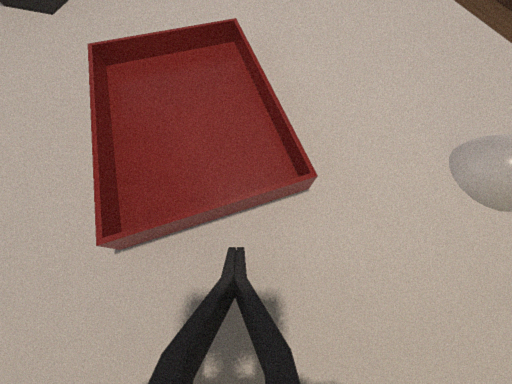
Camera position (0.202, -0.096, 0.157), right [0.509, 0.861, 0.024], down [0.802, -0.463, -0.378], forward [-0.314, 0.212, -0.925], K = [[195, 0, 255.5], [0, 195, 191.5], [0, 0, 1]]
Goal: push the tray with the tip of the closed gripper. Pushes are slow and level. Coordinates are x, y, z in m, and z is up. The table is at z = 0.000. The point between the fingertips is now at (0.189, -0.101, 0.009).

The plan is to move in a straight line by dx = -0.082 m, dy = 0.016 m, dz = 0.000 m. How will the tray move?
It slides along with almost no turn.
